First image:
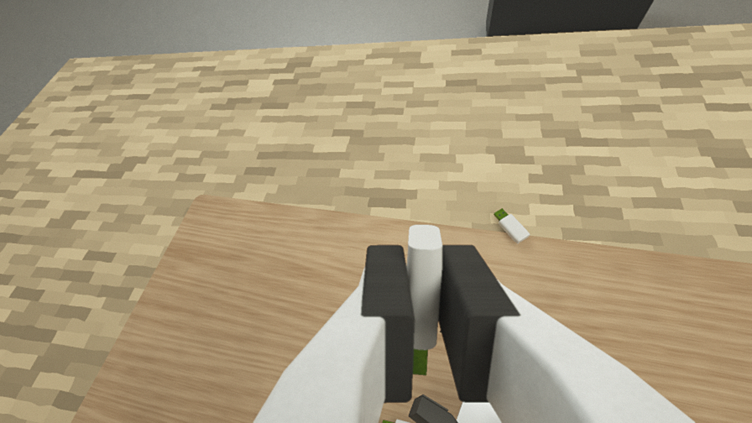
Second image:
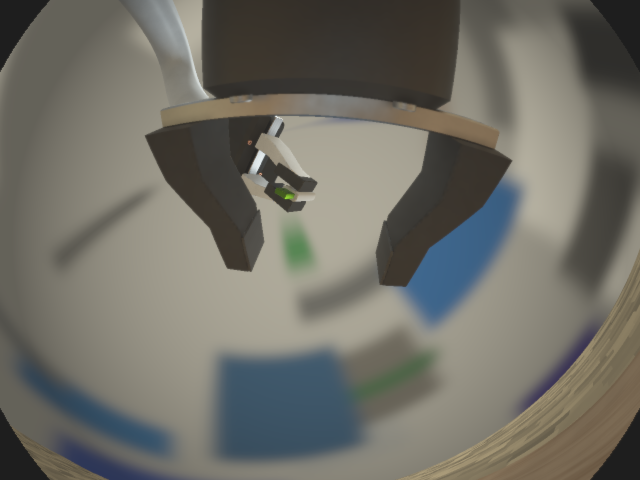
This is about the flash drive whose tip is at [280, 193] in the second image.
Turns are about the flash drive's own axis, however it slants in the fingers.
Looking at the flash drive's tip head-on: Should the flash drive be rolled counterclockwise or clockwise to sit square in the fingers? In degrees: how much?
clockwise, 6.3 degrees
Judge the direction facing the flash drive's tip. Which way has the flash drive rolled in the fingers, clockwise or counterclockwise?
counterclockwise
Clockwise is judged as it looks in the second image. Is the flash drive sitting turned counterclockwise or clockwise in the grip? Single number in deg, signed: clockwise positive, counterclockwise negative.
-6.3
